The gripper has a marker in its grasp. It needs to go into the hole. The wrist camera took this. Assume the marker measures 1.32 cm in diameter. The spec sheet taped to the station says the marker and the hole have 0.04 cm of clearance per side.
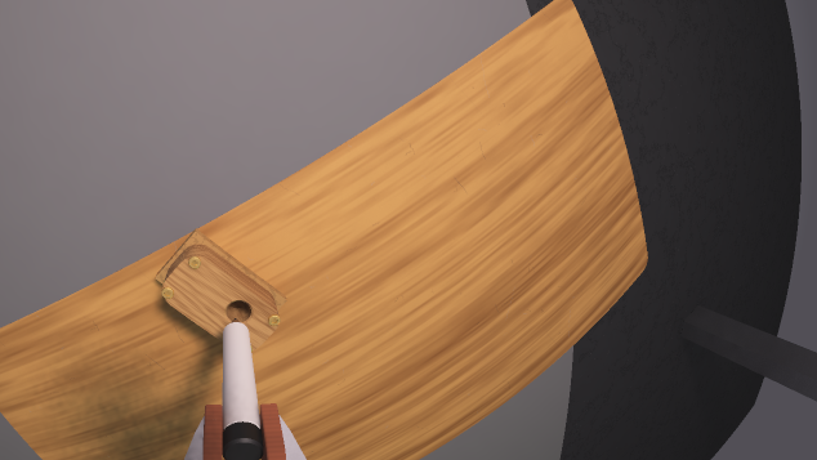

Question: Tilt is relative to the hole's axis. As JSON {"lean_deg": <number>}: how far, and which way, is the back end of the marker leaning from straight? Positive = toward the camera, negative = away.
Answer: {"lean_deg": 2}
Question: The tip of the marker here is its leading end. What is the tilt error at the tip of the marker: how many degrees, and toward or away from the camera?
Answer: 2° away from the camera
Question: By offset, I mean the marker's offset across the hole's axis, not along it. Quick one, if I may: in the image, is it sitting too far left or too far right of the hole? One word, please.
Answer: left
